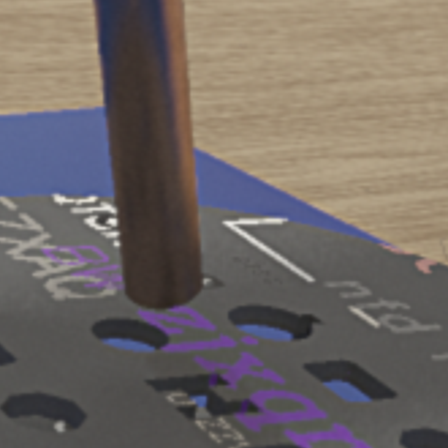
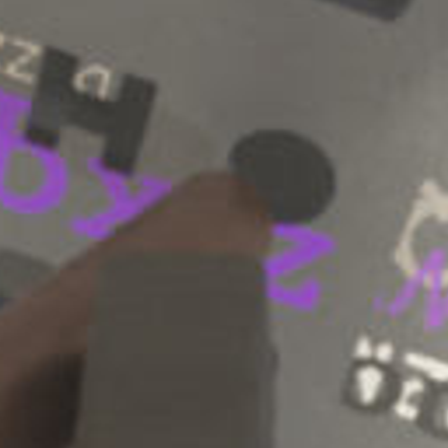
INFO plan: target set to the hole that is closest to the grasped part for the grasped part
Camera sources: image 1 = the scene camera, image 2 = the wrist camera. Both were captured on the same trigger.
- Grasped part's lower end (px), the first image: [163, 284]
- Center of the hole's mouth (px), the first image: [130, 334]
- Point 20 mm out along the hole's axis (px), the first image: [155, 184]
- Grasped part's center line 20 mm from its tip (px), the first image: [151, 148]
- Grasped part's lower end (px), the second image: [217, 227]
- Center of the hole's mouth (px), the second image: [279, 178]
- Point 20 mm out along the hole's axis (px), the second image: [234, 311]
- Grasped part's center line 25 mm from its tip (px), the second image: [133, 297]
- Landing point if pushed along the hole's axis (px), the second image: [236, 174]
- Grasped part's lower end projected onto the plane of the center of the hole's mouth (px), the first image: [152, 345]

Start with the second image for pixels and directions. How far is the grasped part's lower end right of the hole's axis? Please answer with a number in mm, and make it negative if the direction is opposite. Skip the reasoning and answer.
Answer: -3.7

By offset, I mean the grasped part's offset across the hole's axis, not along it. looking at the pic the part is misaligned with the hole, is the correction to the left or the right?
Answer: to the right

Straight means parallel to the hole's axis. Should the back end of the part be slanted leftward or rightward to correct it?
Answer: It should be slanted rightward.

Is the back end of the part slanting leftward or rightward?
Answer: It slants leftward.

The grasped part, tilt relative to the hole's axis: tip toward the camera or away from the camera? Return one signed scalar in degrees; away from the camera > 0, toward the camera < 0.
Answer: 20

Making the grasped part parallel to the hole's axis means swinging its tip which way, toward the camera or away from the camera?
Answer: Toward

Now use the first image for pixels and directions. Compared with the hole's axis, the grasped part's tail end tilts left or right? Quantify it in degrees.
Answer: Left, 12 degrees

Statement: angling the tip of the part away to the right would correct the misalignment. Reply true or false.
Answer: false
